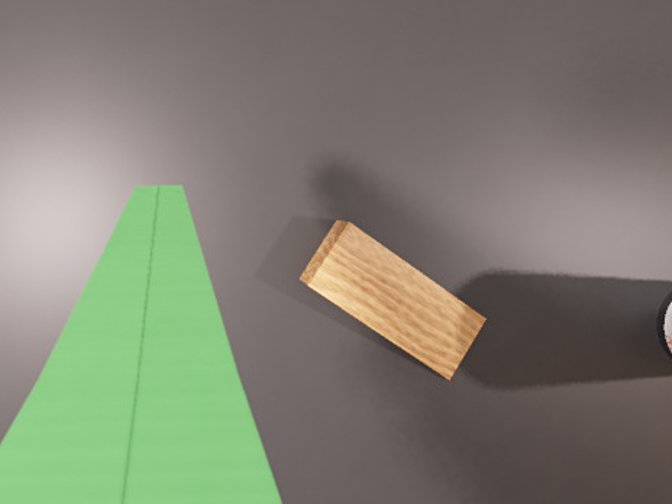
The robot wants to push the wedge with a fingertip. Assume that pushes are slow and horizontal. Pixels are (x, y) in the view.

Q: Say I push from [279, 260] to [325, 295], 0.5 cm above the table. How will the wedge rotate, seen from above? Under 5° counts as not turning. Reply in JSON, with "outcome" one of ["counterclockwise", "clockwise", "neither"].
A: {"outcome": "counterclockwise"}
